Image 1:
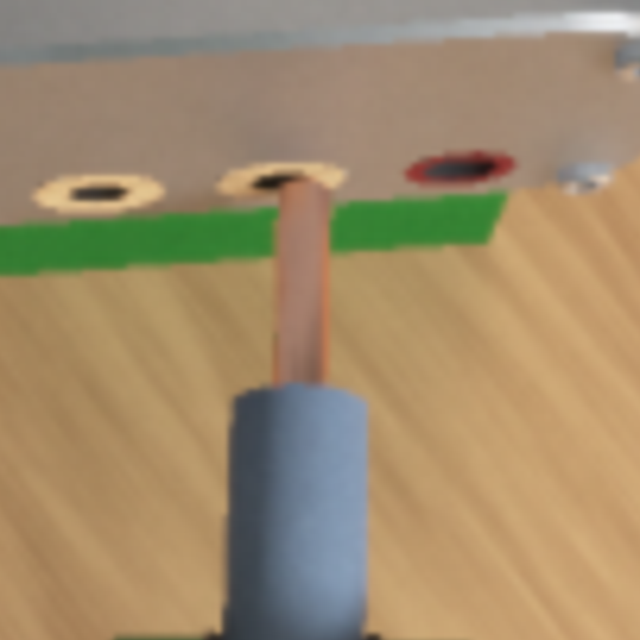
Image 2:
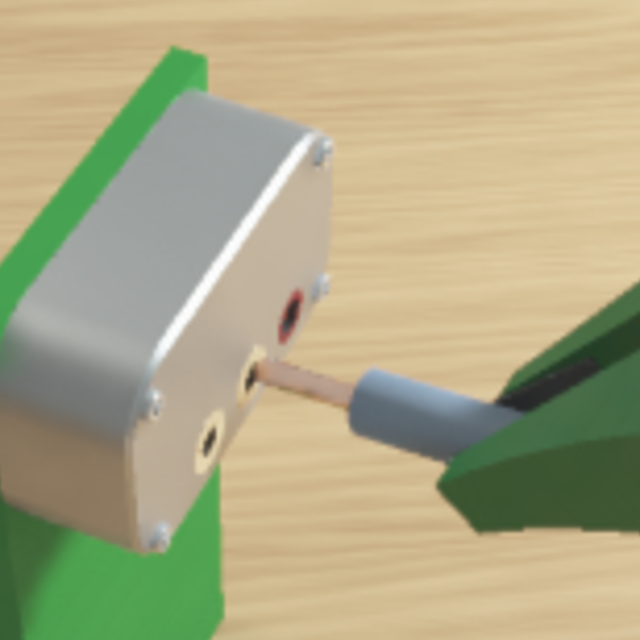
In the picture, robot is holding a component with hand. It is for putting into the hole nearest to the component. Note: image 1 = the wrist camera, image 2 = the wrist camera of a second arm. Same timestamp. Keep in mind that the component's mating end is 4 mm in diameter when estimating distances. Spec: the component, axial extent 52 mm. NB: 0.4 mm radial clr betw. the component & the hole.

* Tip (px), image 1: (305, 184)
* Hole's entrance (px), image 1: (281, 181)
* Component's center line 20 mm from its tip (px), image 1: (299, 433)
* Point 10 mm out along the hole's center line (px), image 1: (292, 310)
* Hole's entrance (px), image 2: (250, 377)
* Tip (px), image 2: (258, 369)
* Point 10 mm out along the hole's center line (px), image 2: (313, 399)
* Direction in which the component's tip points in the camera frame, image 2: [-0.88, -0.29, 0.38]
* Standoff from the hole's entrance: 0.4 mm
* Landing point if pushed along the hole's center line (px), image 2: (256, 368)
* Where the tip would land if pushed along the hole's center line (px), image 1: (304, 178)

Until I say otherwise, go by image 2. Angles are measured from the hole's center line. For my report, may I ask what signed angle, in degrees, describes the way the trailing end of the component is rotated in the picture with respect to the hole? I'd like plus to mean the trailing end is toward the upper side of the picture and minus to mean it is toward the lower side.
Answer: +2°

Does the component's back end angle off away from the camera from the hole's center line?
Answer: No

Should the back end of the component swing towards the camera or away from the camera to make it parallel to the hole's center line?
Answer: Away

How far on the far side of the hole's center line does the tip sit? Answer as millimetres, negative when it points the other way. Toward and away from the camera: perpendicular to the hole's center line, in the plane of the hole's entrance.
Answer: 0.9

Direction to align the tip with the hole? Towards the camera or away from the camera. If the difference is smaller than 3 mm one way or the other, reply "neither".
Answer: neither
